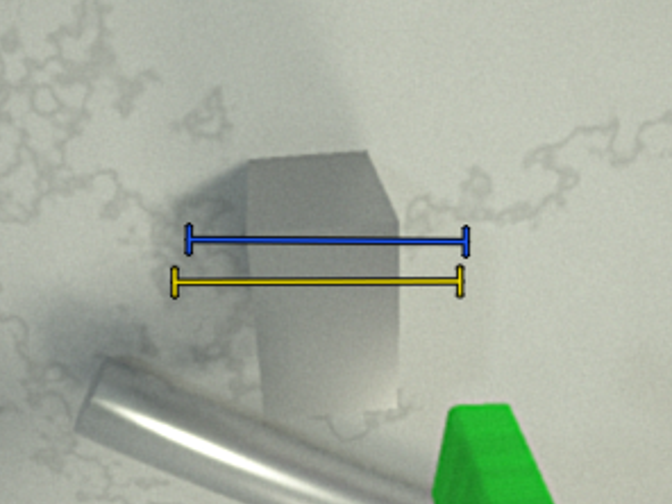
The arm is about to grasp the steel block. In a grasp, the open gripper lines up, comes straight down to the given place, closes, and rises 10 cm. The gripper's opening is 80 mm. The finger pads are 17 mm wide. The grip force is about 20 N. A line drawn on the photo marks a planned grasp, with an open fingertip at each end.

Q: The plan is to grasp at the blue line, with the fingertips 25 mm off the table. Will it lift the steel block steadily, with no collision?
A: Yes
